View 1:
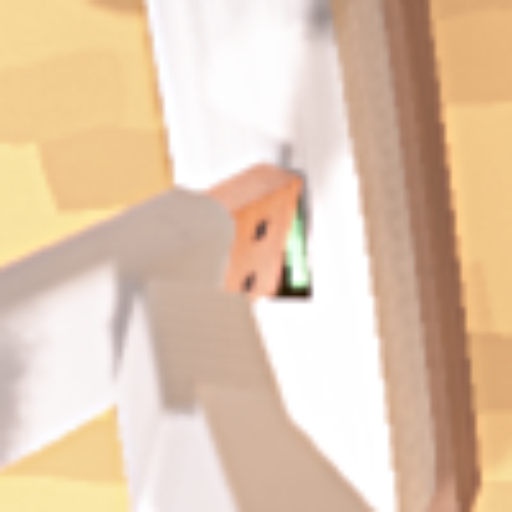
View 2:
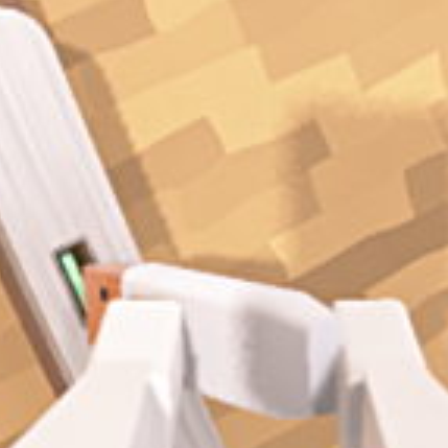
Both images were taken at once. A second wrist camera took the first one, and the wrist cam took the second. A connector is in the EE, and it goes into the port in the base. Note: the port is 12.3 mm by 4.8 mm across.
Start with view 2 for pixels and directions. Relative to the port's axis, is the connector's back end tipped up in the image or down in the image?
Up
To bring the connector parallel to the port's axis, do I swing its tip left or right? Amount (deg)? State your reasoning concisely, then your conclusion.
Tip at [97, 304]
30 mm back along its center line: [225, 339]
If it were straight, that would be at [157, 358]
The difference has a component of 71.8 px right
At about 7.74 px/mm, that's 71.8 / 7.74 = 9.3 mm
Its back end leans asin(9.3 / 30) = 18° that way, so its tip points left
Answer: 18 degrees right
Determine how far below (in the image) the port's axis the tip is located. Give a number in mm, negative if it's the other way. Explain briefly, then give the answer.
Tip at [97, 304], port at [85, 283]
Gap along the axis ≈ 3.4 mm
Pushed straight in, it lands at [91, 299]
Its miss has a component of 16.2 px down in the image
Scale that way ≈ 6.53 px/mm
Offset = 16.2 / 6.53 = 2.5 mm
Answer: 2.5
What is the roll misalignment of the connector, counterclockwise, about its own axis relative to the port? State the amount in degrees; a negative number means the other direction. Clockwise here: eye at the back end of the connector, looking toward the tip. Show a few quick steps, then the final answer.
Across its tip, its midline runs from [94, 263] to [100, 343]
Matched to the port, that would run from [82, 268] to [112, 338]
So it's rolled about 21° clockwise
Answer: -21
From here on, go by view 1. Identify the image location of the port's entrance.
[281, 240]
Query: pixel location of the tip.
[269, 227]
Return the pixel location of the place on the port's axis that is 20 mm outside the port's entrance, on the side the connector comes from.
[220, 333]
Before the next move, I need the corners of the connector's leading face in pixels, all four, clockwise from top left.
[262, 158], [304, 177], [276, 295], [236, 274]
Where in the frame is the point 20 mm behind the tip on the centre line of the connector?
[134, 298]
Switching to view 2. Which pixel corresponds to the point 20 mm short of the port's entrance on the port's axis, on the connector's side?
[120, 313]
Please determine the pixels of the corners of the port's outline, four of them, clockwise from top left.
[54, 253], [83, 239], [115, 312], [87, 326]
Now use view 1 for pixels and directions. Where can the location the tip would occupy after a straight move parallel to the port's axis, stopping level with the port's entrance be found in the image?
[279, 213]
